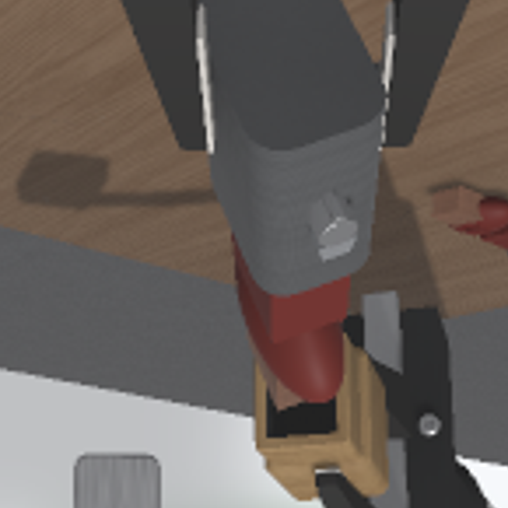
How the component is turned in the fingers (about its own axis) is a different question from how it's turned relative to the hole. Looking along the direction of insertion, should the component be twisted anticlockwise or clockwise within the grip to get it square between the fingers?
clockwise

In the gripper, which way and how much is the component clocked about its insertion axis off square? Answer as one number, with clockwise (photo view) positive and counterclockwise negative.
-21°

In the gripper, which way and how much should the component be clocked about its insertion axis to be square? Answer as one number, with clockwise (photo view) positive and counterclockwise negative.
21°

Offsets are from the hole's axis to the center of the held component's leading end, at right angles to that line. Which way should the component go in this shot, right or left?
It should go left.

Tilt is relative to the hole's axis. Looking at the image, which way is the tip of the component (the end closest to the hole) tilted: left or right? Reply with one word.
left

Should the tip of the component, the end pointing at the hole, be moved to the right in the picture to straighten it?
Yes

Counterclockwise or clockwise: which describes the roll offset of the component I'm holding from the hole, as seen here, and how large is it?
Counterclockwise, 21°.

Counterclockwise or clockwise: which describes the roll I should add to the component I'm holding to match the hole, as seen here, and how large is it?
Clockwise, 21°.

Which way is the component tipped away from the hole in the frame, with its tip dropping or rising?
dropping

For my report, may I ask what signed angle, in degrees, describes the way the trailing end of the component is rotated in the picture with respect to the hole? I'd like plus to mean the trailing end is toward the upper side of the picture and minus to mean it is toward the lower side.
+6°

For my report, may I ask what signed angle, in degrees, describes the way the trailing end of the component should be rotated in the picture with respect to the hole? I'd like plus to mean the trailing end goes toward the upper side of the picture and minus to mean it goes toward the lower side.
-6°
